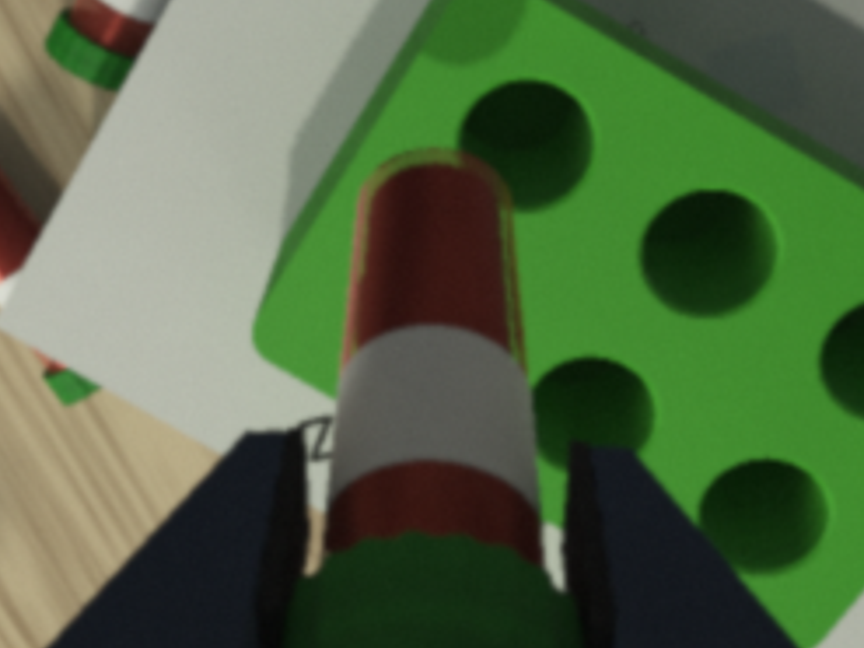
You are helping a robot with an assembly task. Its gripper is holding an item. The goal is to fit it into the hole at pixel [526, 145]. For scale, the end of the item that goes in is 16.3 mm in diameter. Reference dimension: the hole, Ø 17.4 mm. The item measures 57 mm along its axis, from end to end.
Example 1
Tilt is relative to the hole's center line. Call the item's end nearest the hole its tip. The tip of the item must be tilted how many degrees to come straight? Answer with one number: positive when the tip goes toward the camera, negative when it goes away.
-15°
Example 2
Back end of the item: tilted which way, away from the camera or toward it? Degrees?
Away from the camera, 15°
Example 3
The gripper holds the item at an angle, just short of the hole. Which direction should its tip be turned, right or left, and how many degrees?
Left, 2 degrees
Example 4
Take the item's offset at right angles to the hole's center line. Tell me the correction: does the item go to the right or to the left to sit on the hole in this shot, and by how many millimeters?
To the right, 11.5 millimeters
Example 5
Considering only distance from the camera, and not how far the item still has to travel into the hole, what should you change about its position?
Move it farther from the camera
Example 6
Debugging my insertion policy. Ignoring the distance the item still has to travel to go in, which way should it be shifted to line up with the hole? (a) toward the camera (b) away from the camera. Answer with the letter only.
b
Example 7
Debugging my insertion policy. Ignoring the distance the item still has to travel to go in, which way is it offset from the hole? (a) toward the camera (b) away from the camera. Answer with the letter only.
a
